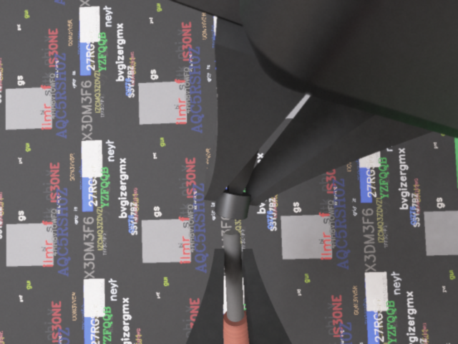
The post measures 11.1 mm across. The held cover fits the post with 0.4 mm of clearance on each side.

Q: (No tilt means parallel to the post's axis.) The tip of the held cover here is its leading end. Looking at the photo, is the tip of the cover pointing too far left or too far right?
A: It's pointing too far left.
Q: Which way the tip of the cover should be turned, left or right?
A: It should be turned to the right.
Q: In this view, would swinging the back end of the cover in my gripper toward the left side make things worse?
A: No
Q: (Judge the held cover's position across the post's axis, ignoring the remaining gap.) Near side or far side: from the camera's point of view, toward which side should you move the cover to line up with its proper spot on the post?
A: Far side
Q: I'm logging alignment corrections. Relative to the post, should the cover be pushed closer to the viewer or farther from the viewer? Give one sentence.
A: It should be pushed farther from the viewer.
